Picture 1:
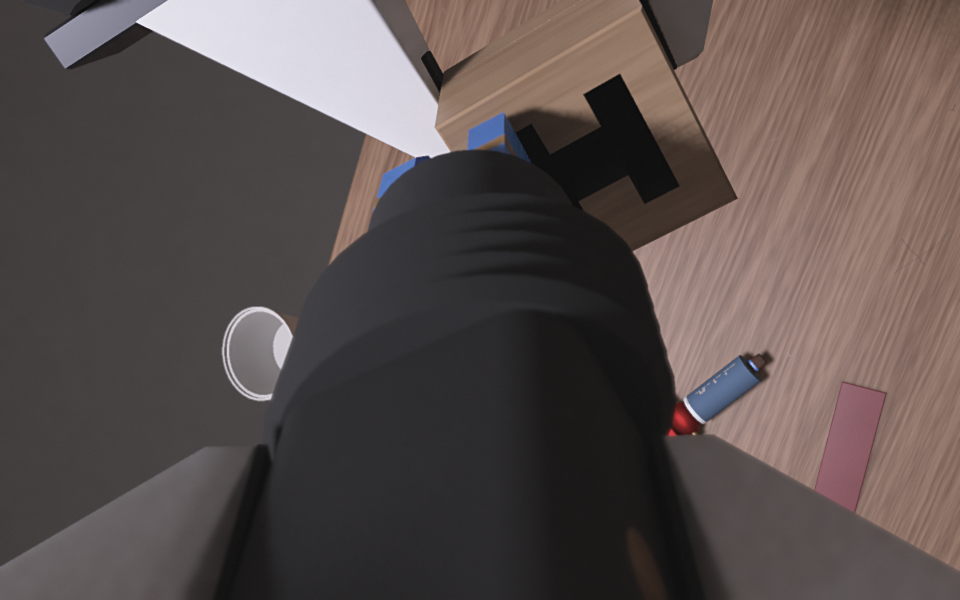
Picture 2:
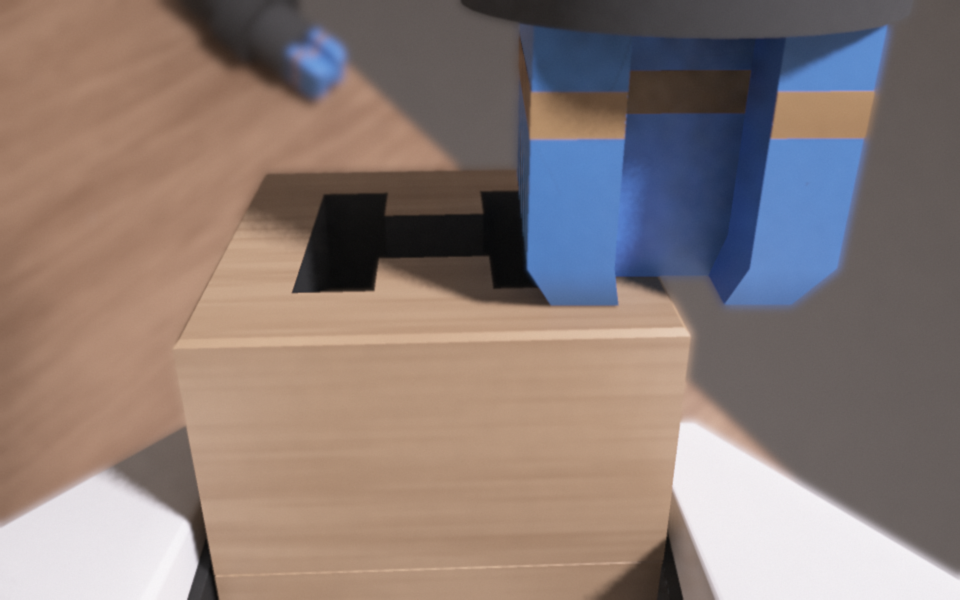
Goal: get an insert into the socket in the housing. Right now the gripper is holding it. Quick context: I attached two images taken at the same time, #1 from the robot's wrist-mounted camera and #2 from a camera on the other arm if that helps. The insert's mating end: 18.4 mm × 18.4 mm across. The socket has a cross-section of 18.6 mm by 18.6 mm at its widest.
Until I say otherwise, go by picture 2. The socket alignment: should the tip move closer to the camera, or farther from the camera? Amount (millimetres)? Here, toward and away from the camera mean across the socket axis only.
farther, 3.1 mm
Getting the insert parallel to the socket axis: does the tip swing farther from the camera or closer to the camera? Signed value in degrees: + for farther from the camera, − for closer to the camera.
0
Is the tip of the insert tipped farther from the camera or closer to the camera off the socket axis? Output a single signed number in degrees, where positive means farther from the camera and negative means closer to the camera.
0
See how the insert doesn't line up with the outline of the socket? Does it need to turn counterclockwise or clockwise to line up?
counterclockwise
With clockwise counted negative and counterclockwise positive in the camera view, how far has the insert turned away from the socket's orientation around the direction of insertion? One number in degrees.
-3°
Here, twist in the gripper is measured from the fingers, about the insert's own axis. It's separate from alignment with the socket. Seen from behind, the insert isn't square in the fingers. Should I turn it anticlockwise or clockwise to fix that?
clockwise
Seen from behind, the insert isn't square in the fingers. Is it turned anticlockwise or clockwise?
anticlockwise
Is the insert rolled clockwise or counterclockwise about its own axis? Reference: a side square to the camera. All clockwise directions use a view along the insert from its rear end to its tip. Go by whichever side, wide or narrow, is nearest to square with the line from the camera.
counterclockwise
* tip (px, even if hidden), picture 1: [476, 189]
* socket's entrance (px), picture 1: [589, 164]
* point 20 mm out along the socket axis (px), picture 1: [604, 231]
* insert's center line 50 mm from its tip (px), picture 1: [465, 419]
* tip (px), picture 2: [650, 256]
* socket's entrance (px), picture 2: [434, 234]
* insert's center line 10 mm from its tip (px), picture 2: [664, 116]
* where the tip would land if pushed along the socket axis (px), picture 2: [650, 258]
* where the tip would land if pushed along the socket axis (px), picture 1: [476, 188]
